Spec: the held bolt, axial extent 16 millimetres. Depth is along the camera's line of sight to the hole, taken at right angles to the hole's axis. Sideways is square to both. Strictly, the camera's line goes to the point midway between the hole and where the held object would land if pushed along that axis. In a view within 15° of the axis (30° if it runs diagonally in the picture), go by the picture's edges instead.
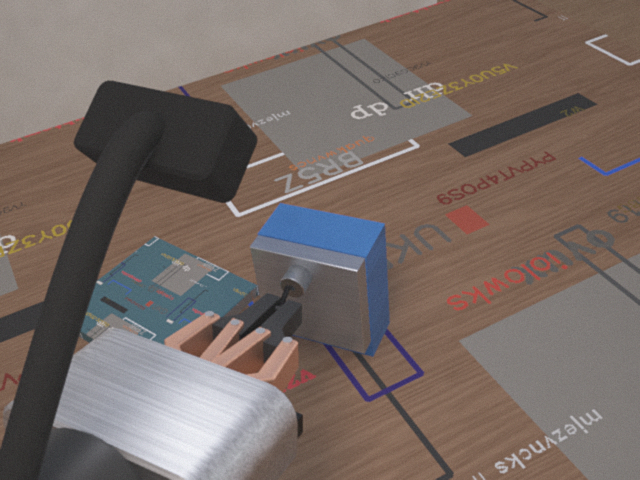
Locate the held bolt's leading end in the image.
(288, 286)
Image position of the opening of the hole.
(291, 288)
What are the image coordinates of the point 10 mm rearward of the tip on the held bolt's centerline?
(282, 301)
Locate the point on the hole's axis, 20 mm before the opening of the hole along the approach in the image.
(275, 313)
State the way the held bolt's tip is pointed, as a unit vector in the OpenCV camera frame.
[0.28, -0.75, 0.60]
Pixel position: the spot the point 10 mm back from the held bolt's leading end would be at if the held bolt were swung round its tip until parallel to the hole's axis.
(279, 299)
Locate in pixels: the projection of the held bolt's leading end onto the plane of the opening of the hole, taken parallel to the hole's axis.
(290, 282)
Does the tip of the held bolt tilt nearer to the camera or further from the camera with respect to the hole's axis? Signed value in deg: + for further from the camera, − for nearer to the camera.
-4.2
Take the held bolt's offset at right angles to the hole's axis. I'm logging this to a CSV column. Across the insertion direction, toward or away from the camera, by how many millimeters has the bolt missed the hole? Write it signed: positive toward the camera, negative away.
3.5
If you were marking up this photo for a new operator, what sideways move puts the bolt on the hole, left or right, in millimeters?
Right, 1.9 mm
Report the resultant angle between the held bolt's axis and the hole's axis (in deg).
10.4°
